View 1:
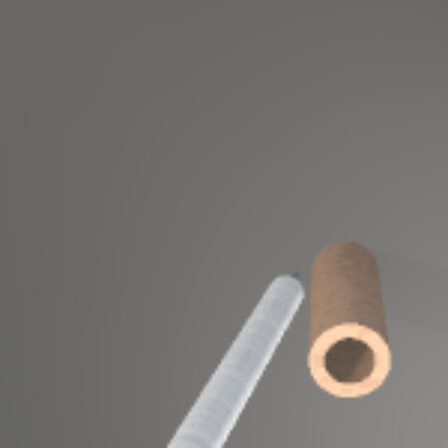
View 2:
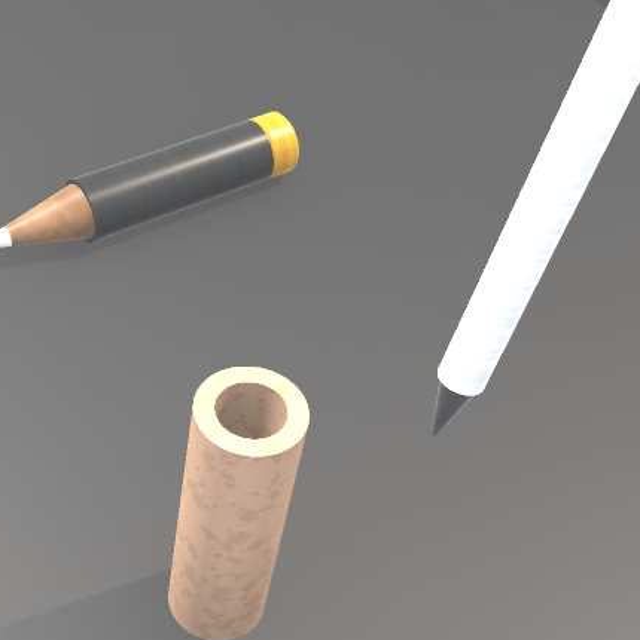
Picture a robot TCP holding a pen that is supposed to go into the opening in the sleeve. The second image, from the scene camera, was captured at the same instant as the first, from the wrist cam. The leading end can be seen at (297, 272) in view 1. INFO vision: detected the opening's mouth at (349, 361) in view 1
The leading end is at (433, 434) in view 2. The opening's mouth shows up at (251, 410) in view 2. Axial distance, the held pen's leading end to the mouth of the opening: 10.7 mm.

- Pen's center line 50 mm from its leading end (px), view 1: (241, 368)
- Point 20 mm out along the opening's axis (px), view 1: (351, 399)
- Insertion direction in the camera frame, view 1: [0.00, -0.25, 0.97]
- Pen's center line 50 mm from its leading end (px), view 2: (565, 164)
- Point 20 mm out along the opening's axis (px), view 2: (266, 327)
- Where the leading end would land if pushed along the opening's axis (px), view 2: (419, 475)
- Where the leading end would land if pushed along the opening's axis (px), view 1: (298, 256)
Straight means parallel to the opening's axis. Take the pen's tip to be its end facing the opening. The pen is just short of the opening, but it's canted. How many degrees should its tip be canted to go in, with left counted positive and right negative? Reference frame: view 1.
+10°
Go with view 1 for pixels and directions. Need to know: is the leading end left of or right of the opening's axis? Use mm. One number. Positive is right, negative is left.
-12
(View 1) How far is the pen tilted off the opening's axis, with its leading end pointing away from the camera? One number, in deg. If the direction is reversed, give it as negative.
0
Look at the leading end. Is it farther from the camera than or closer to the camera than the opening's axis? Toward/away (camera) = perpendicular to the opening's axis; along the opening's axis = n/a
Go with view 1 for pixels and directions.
Closer
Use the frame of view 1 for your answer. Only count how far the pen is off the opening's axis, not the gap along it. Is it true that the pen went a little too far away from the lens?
No
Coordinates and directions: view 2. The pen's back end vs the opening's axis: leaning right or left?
Right
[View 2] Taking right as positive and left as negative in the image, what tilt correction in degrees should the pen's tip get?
6°
